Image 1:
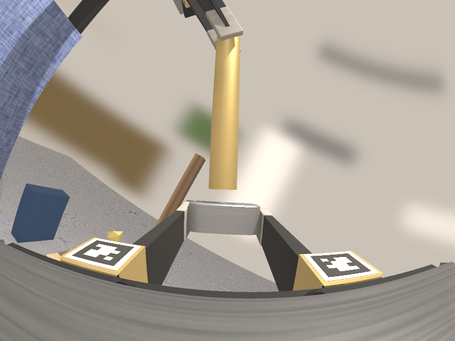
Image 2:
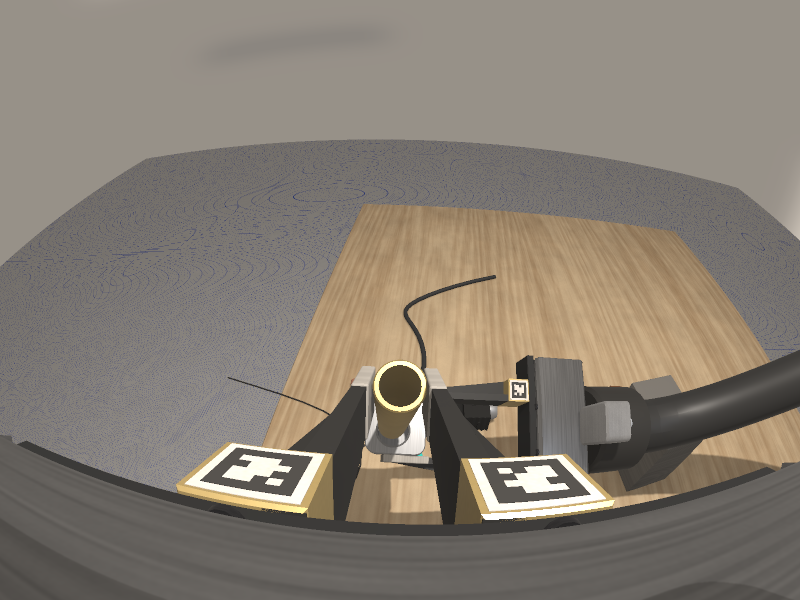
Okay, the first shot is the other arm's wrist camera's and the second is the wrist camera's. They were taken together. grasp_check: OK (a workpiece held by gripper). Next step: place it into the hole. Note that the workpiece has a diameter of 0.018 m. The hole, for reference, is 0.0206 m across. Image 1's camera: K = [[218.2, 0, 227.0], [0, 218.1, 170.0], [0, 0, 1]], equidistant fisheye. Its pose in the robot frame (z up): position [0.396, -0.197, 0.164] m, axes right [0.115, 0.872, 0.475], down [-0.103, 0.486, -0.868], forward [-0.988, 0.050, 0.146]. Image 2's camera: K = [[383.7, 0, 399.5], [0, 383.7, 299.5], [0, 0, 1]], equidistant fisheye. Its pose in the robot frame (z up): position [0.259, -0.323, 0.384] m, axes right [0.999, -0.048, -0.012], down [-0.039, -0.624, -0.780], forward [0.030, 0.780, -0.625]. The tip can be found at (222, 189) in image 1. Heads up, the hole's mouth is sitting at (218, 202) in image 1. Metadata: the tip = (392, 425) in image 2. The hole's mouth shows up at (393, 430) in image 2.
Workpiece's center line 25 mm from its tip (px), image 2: (392, 421)
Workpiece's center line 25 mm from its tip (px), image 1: (224, 150)
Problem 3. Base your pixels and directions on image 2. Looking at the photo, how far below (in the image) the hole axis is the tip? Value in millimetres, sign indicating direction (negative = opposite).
-2
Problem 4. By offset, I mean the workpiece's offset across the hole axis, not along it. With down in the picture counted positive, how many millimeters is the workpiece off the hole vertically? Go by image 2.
-2 mm
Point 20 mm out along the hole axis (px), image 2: (392, 427)
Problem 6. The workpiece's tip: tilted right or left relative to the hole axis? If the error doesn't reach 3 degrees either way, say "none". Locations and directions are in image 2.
none
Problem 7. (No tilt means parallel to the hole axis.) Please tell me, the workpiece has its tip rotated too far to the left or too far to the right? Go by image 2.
Too far to the left.
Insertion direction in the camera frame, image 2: [-0.01, 0.43, 0.90]
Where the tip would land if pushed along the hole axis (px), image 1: (221, 202)
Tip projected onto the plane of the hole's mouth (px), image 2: (392, 426)
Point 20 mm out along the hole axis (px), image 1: (219, 171)
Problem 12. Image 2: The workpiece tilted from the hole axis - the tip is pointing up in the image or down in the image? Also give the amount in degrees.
1 degree up
